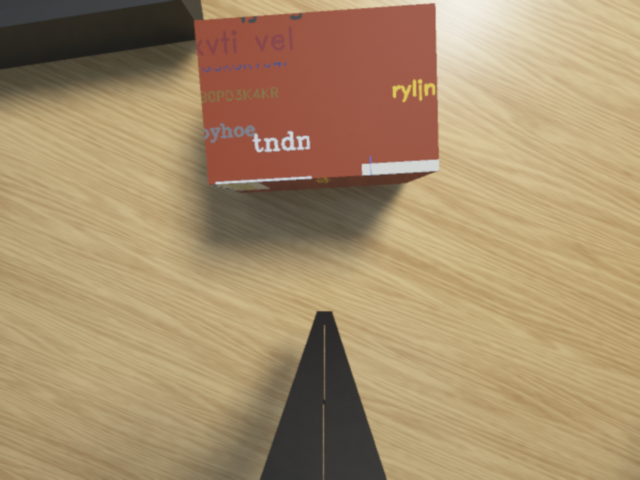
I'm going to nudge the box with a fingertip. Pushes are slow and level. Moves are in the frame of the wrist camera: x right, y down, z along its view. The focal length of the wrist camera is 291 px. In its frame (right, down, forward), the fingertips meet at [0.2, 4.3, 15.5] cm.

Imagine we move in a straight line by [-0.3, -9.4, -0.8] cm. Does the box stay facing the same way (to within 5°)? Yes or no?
Yes

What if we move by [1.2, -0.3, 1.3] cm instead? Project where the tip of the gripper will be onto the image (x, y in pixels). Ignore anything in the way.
[344, 309]

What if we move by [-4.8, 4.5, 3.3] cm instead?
[249, 376]

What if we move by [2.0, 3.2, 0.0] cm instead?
[362, 380]
